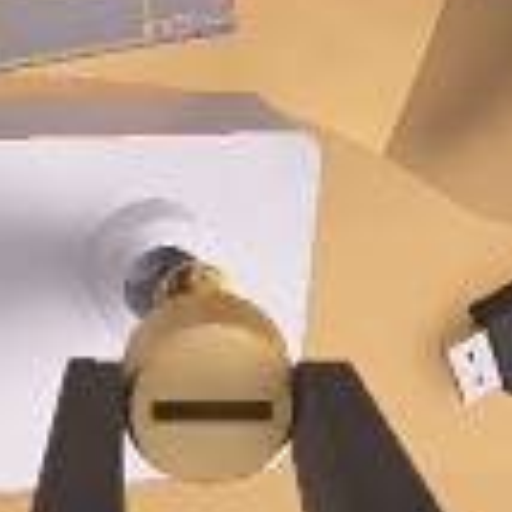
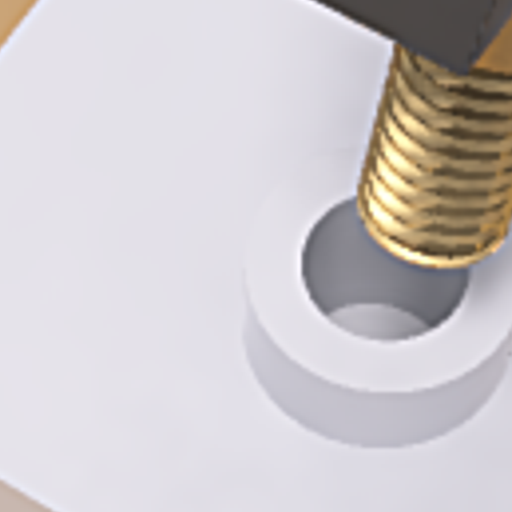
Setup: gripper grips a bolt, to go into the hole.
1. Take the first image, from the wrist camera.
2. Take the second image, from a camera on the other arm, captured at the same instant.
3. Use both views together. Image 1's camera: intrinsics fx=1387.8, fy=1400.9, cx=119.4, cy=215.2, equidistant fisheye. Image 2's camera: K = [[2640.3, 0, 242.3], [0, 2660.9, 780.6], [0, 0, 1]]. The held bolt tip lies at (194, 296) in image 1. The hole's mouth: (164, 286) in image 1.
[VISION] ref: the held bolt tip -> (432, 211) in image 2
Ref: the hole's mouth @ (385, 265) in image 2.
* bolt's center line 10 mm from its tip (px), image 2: (461, 115)

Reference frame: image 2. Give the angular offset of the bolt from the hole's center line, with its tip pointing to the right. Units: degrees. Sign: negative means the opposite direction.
-6
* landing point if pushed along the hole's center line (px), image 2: (418, 297)
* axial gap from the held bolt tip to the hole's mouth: 12.6 mm

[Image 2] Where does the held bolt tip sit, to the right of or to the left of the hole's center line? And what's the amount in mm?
right, 2.9 mm

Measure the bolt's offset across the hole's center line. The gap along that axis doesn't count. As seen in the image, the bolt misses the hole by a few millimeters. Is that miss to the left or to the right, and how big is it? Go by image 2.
To the right, 2.9 mm
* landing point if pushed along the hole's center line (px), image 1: (172, 264)

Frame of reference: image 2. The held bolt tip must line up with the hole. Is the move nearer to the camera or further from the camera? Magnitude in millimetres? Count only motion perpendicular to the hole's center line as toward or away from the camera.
further, 2.5 mm

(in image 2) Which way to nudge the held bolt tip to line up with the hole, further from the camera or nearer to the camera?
further
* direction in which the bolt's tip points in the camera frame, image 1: [-0.01, -0.34, 0.94]
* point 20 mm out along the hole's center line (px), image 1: (200, 340)

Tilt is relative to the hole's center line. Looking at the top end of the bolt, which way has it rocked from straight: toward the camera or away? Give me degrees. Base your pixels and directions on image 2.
Away from the camera, 12°
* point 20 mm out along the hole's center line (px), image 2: (405, 121)
